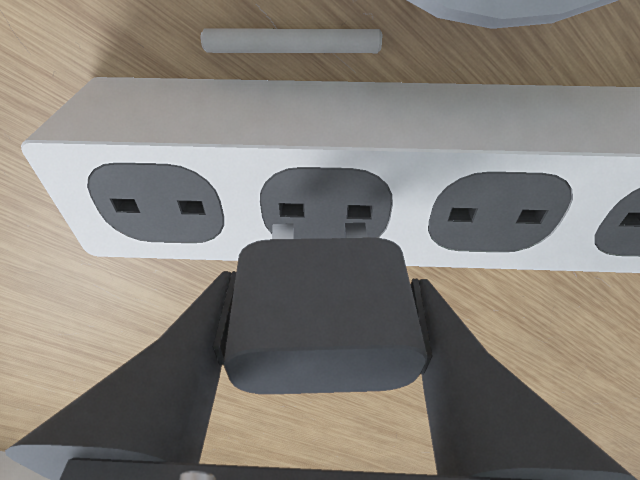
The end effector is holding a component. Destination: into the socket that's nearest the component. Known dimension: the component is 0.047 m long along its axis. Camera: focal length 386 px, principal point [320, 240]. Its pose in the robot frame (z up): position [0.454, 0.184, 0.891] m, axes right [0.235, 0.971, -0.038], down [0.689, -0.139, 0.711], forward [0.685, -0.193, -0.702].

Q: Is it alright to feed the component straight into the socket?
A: No. Swing the component's back end 4.3° left and 2.5° towards the camera, pivoting on its leading end. Move the component 2 mm right. Then slide it straight in.
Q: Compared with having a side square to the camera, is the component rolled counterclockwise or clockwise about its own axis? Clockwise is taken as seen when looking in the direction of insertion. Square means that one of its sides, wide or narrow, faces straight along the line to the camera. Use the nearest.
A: clockwise
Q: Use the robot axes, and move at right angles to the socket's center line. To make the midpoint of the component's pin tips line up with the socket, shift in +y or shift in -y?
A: +y
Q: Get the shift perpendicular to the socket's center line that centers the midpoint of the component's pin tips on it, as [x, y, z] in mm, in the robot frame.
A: [0.5, 1.9, 0.0]
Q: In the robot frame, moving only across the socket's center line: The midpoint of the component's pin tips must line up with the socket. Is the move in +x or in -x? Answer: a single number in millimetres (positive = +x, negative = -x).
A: 0
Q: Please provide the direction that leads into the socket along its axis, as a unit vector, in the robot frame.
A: [0.00, 0.00, -1.00]
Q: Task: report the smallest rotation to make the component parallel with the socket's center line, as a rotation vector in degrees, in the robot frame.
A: [3, -4, 0]
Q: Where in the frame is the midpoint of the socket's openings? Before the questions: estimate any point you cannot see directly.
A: [325, 211]
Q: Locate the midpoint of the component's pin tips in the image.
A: [319, 226]
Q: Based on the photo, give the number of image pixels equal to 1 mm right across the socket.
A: 3.1
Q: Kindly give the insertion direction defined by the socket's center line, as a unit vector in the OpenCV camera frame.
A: [0.04, -0.71, 0.70]
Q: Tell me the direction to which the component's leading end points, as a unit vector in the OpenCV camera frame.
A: [-0.04, -0.74, 0.67]
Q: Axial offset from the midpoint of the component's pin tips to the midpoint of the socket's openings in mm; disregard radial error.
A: 7 mm
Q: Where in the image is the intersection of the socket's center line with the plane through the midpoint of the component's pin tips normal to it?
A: [325, 226]
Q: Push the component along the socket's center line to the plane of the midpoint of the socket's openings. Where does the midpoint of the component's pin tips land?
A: [319, 211]
